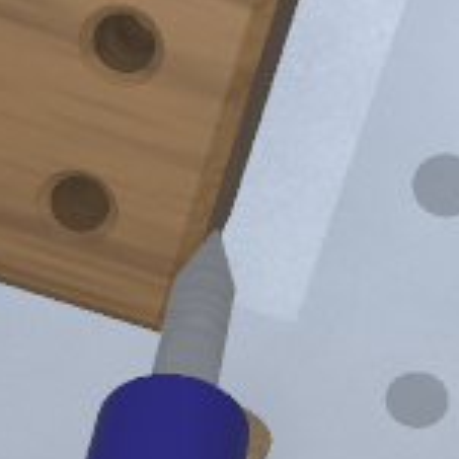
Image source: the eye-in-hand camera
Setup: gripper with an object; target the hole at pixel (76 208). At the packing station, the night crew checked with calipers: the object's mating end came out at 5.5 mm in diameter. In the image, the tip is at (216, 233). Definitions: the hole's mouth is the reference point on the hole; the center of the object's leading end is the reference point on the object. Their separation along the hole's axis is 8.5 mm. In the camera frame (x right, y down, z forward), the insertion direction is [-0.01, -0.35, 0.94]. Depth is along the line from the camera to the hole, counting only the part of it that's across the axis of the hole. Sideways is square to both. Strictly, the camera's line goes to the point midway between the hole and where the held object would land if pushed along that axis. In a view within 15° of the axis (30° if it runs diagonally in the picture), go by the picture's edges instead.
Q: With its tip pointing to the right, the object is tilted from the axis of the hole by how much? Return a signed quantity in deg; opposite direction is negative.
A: -10
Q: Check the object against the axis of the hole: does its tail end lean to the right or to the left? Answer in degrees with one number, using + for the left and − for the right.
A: -10
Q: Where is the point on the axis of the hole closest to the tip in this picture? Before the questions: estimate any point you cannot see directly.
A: (51, 241)
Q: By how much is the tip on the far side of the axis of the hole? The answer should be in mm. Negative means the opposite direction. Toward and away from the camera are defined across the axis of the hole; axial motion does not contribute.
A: -9.2
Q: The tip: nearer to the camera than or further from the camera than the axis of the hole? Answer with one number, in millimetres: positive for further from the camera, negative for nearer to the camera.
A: -9.2
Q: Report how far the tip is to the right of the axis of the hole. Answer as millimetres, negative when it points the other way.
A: 12.5
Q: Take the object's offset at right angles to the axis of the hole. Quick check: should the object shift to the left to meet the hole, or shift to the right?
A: It should shift to the left.
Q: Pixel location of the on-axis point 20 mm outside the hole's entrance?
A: (13, 292)
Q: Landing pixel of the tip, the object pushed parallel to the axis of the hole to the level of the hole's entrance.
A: (232, 200)
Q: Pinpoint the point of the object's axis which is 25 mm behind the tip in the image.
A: (175, 422)
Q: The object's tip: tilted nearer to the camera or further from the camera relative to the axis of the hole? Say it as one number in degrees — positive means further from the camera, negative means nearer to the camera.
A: -11
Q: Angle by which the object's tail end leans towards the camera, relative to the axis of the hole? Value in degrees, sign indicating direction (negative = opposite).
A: -11
